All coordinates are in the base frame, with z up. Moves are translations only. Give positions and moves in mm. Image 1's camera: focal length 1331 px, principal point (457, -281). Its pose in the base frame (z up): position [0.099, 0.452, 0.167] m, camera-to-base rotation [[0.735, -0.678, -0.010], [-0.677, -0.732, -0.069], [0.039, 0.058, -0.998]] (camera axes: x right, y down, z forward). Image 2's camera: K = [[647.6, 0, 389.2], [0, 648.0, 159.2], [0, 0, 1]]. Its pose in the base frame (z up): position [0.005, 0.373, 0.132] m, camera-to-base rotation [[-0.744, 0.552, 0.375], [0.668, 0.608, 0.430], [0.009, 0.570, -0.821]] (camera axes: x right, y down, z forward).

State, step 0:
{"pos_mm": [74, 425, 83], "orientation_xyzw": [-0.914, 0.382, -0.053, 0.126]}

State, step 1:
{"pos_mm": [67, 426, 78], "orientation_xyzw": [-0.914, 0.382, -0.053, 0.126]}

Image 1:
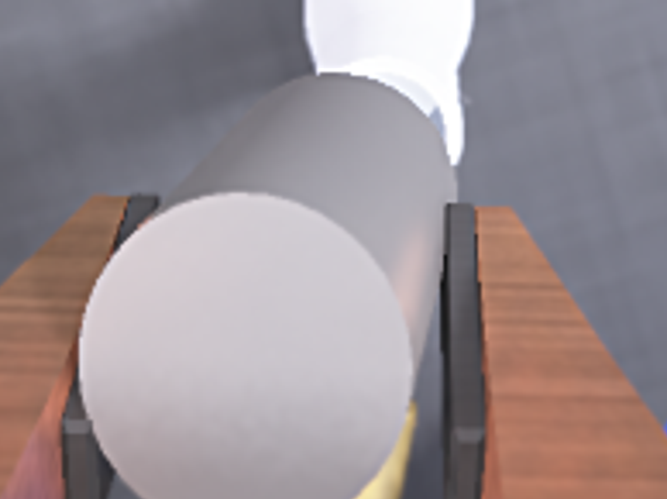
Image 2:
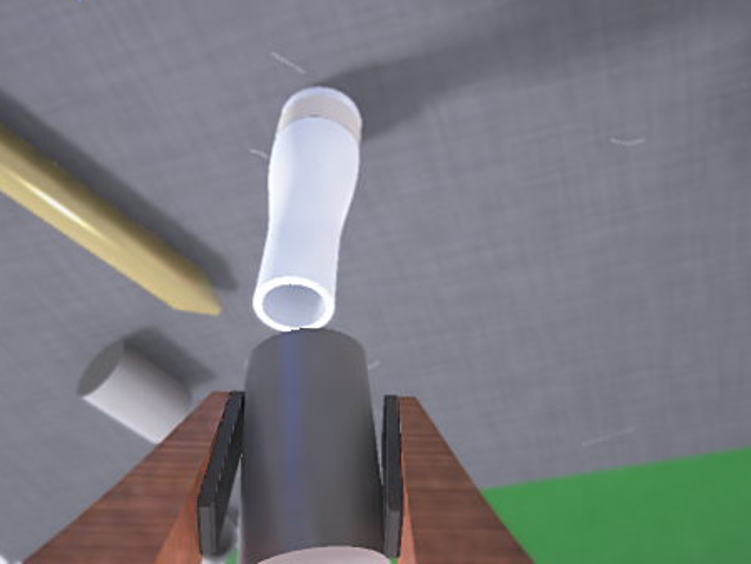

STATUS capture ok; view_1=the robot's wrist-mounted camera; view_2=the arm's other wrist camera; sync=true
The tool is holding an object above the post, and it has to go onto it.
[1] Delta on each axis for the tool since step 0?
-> [-7, 1, -5]
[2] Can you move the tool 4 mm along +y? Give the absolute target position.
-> [67, 430, 78]
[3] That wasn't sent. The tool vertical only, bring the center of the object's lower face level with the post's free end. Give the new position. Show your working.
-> Now at [67, 426, 78]
Move by [0, 0, -11]
x: 67 + 0 = 67
y: 426 + 0 = 426
z: 78 - 11 = 67
Answer: [67, 426, 67]
